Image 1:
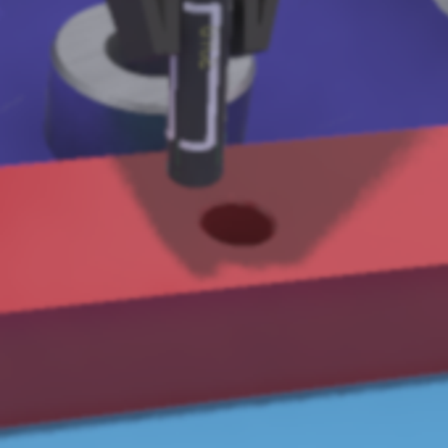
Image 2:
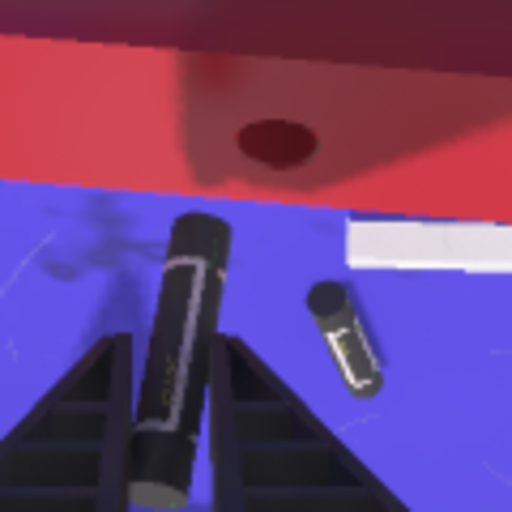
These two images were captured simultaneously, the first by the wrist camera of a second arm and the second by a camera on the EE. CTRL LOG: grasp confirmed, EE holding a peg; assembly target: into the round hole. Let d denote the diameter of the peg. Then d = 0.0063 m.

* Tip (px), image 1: (194, 171)
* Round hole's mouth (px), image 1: (237, 222)
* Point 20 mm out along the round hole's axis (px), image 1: (260, 75)
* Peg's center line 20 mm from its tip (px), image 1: (200, 17)
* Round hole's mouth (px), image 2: (276, 145)
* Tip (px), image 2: (202, 228)
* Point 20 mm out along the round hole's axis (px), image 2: (268, 317)
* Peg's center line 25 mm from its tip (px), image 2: (161, 458)
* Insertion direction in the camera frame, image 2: [0.08, -0.82, 0.57]
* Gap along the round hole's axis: 9.5 mm
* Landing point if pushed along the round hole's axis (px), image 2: (208, 150)
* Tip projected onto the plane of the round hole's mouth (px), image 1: (185, 239)
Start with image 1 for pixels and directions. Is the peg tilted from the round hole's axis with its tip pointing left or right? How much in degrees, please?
Right, 5 deg
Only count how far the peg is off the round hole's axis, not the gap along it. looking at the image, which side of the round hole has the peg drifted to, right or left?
left
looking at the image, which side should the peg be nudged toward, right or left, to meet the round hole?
right
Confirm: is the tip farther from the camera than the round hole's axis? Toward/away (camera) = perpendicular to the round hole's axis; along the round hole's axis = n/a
No
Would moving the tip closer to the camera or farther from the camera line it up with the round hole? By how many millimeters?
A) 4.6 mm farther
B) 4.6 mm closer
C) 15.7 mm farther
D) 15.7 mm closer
A
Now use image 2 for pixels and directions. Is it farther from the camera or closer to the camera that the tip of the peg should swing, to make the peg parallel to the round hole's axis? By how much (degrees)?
0 deg
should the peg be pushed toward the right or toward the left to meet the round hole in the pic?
toward the right
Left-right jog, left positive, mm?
-7.0 mm
